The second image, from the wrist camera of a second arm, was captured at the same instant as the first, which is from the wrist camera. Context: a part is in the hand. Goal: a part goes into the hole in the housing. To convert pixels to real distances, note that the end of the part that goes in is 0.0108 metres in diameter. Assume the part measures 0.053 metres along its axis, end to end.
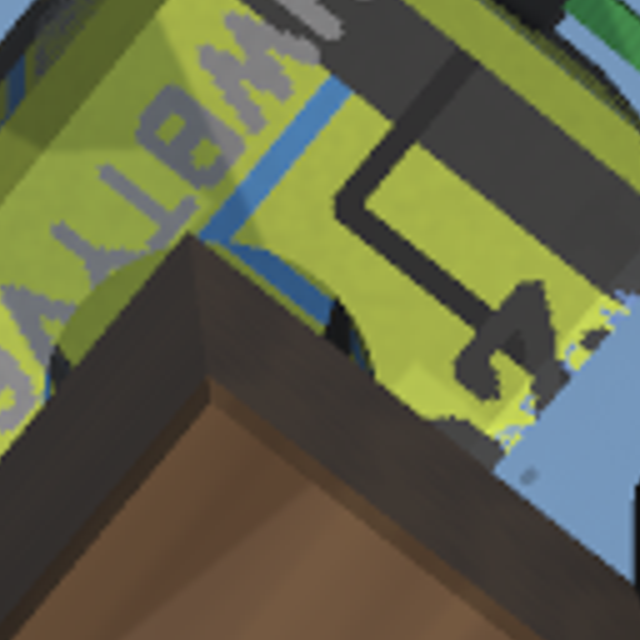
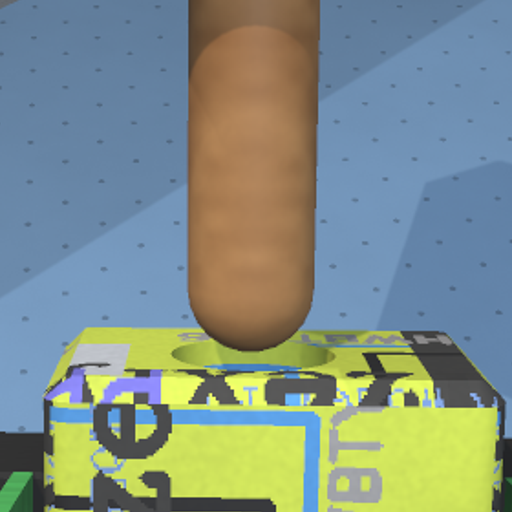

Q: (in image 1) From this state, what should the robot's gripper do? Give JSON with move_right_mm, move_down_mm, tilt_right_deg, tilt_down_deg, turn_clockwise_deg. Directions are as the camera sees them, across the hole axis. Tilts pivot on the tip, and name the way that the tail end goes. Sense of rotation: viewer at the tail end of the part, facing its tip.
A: {"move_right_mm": 0.4, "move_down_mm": 0.0, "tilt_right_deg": 0, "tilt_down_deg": 0, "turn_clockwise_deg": 0}
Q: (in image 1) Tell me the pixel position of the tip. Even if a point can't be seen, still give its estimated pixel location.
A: (200, 408)
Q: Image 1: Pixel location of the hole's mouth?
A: (210, 405)
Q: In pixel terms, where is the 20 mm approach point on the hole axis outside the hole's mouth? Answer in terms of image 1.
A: (232, 533)
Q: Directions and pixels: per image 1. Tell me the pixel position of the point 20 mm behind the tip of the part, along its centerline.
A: (217, 538)
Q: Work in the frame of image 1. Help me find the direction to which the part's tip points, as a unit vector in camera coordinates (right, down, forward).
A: [0.00, -0.26, 0.97]
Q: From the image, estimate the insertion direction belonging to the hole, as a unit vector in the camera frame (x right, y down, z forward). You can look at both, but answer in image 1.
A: [-0.01, -0.26, 0.97]
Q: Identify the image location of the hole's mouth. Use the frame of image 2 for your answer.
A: (253, 354)
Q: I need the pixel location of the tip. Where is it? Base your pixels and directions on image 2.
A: (249, 349)
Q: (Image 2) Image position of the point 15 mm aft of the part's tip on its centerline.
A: (252, 174)
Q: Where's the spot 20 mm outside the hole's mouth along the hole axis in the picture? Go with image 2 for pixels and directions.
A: (257, 117)
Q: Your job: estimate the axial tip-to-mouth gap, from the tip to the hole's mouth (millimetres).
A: 0.3
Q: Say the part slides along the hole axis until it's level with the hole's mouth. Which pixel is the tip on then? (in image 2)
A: (249, 353)
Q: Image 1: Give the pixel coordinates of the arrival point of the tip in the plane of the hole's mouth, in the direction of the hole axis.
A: (200, 406)
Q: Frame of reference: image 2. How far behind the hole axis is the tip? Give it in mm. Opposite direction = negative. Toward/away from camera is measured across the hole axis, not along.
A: 0.3
